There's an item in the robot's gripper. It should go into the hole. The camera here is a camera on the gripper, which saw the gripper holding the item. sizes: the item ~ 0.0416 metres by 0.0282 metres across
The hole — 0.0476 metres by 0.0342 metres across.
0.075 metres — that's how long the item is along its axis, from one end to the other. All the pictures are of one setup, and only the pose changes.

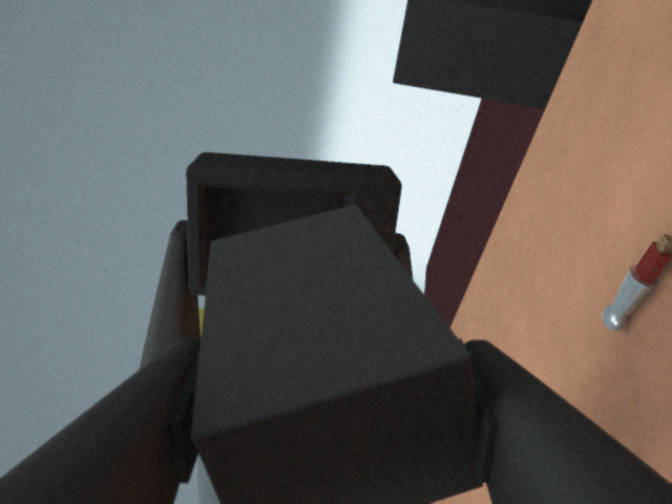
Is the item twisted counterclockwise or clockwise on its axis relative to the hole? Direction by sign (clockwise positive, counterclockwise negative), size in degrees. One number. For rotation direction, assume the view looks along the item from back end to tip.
-16

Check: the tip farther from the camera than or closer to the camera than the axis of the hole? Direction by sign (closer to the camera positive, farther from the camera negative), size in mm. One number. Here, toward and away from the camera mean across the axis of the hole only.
+3.0

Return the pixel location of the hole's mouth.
[275, 241]

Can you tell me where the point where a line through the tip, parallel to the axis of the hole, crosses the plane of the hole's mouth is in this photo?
[296, 234]

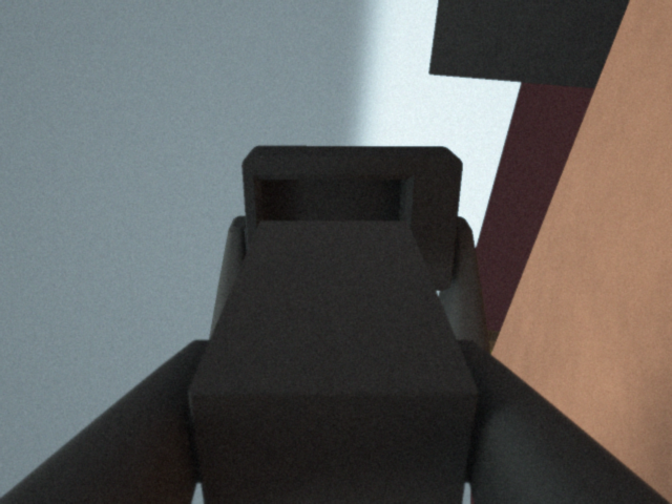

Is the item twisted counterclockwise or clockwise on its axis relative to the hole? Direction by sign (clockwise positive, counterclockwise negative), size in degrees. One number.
0

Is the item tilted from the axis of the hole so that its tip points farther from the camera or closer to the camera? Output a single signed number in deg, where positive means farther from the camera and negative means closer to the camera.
0

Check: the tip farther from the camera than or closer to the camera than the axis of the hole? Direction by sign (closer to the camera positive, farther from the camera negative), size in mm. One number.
-2.7

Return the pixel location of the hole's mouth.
[333, 230]

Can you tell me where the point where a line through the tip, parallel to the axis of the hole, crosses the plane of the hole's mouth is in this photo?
[333, 238]

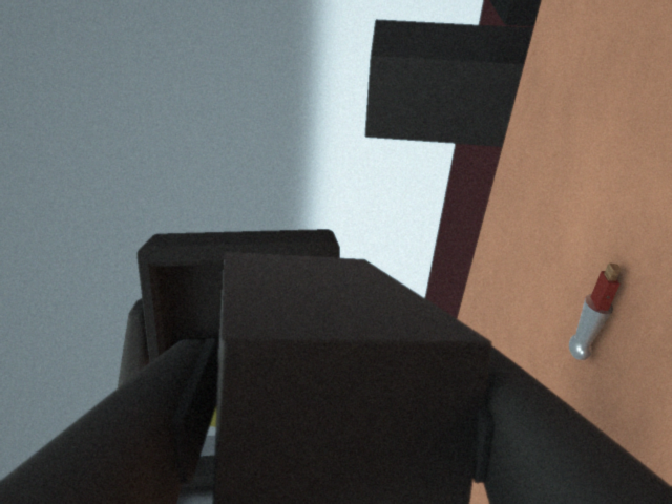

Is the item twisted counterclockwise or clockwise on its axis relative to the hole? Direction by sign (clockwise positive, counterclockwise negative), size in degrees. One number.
+6

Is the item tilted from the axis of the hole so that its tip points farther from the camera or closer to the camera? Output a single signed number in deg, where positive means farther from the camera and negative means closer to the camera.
+7

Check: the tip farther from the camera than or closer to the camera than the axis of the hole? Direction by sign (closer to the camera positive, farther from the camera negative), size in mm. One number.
+18.3

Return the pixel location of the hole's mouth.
[227, 310]

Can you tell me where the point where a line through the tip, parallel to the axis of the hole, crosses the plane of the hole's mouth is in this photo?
[291, 269]

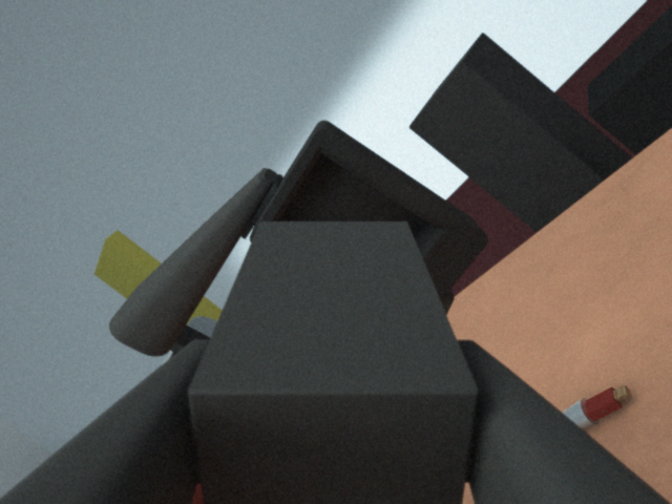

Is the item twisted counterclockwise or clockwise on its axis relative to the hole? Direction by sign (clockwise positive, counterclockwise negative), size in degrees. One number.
-33

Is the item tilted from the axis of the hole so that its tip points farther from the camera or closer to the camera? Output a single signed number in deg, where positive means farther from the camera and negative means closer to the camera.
0

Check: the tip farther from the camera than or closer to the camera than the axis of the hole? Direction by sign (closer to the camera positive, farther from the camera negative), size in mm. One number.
-0.1

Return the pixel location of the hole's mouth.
[352, 234]

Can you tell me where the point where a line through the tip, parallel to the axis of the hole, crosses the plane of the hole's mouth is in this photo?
[333, 235]

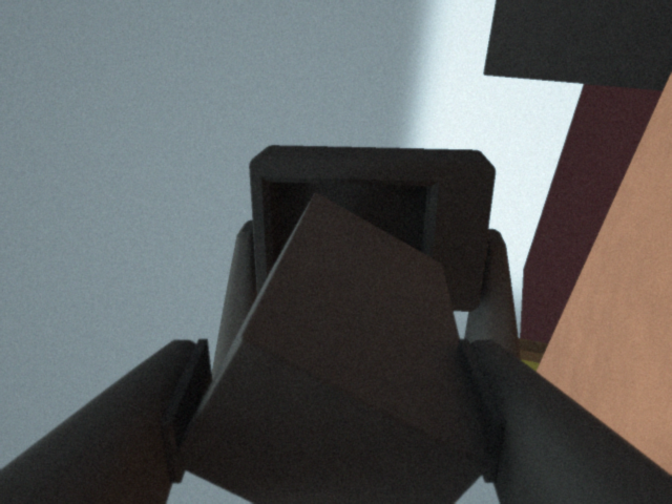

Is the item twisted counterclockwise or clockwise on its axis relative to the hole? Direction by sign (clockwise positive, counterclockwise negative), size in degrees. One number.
+29

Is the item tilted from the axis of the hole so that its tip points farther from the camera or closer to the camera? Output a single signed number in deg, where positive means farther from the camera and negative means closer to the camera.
0

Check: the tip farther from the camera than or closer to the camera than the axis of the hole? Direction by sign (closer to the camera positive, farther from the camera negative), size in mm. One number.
-4.9

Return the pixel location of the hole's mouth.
[347, 240]

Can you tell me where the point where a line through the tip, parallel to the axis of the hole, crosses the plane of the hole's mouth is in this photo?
[356, 257]

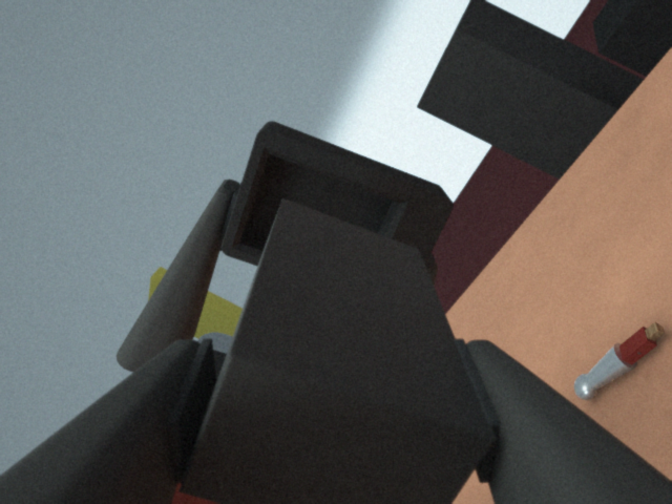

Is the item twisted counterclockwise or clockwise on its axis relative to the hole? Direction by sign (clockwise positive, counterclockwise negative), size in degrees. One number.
+1

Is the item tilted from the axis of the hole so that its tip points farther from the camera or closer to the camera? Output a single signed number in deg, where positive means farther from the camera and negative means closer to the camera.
0

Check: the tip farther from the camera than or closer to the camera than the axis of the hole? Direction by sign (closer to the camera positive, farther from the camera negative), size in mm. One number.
-1.9

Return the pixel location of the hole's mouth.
[318, 225]

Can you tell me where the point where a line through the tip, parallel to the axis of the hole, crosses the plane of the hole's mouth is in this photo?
[334, 231]

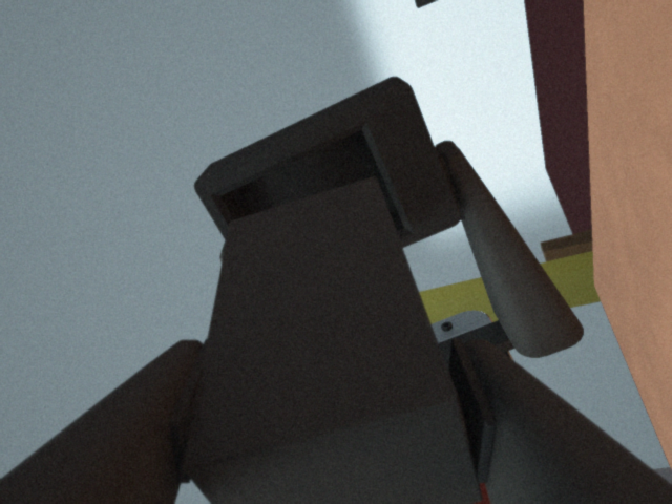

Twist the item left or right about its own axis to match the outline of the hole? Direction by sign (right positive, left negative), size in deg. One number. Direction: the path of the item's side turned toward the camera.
-8

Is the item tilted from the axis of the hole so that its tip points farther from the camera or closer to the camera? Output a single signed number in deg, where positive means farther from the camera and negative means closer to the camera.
-8

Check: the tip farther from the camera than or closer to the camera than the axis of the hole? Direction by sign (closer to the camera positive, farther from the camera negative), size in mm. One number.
-2.6

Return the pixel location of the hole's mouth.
[314, 214]

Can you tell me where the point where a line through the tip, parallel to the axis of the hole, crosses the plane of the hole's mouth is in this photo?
[318, 222]

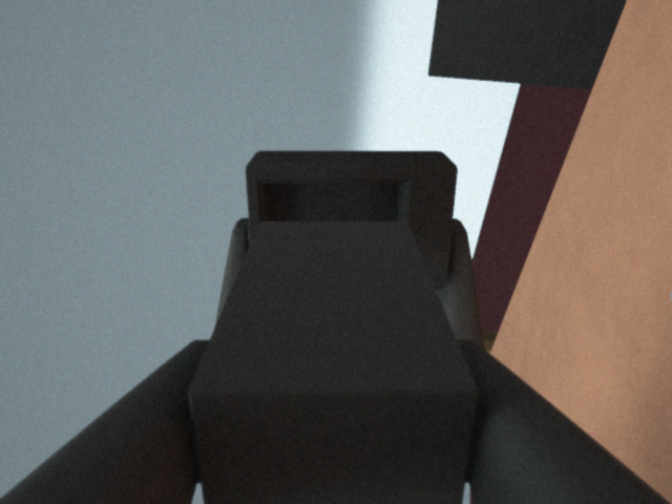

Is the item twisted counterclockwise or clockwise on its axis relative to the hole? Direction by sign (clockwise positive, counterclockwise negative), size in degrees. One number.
0

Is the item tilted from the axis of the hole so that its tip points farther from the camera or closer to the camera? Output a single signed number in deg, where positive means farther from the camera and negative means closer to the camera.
0

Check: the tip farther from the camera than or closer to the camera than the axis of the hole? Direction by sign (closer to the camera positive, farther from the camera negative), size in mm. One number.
0.0

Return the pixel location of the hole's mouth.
[333, 232]

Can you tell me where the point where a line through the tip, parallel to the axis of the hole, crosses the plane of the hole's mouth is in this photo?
[333, 232]
